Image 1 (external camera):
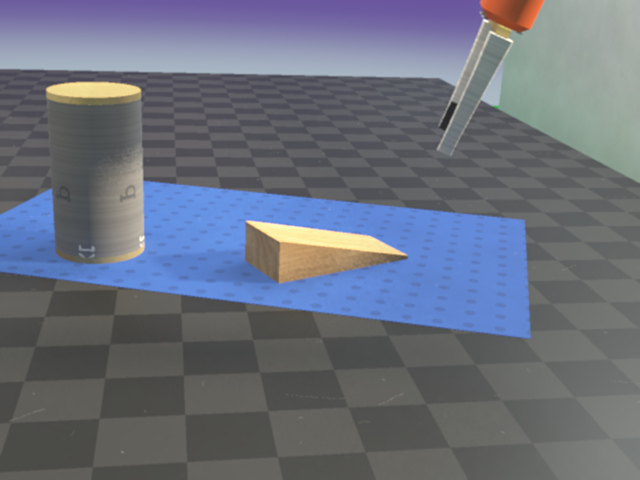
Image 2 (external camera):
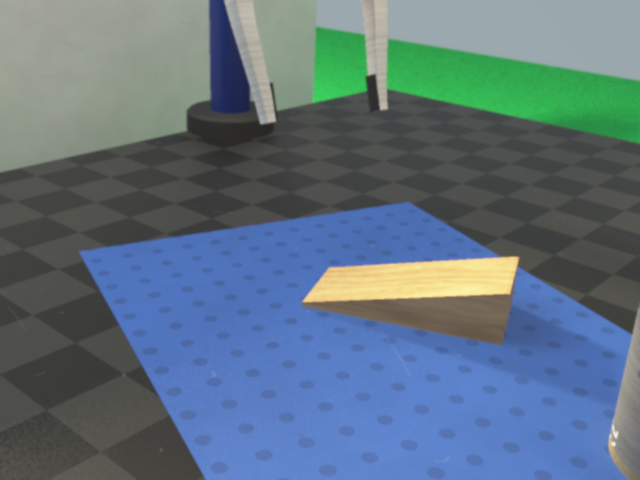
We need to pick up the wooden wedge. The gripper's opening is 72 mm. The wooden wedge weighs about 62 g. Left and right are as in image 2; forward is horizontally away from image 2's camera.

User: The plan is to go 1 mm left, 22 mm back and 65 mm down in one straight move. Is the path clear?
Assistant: Yes
